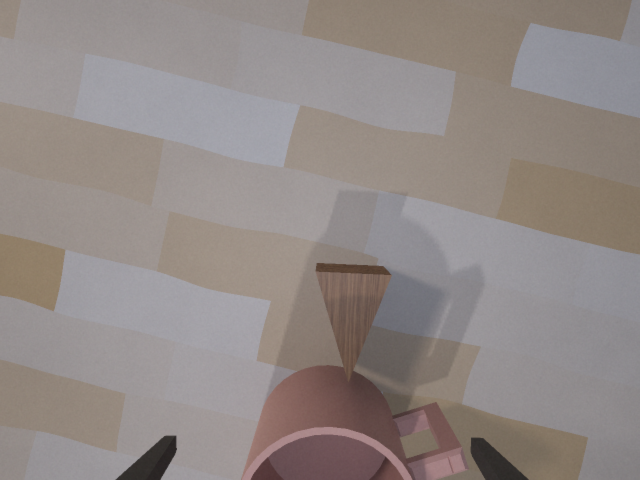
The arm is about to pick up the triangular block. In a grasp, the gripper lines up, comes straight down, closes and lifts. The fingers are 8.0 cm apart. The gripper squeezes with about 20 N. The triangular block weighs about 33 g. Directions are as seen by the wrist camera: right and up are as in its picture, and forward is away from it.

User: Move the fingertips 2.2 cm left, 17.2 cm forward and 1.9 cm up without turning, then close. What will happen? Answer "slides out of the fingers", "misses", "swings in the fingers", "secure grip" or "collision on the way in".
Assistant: collision on the way in

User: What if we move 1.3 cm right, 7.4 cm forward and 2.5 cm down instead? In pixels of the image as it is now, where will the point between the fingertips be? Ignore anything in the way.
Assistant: [353, 433]
